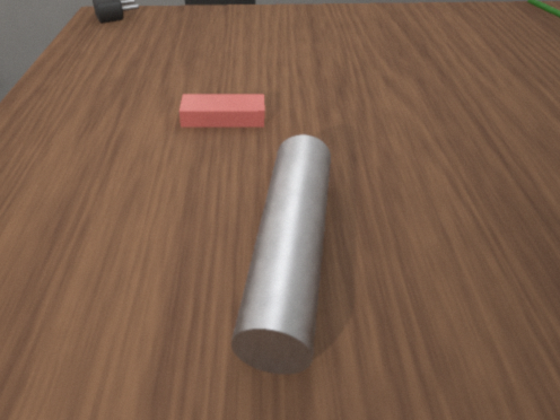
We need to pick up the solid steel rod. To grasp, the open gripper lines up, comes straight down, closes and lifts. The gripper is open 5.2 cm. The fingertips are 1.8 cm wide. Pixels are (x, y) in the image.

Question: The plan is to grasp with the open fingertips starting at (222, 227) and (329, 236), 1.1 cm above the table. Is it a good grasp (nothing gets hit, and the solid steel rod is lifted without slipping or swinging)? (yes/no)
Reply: yes
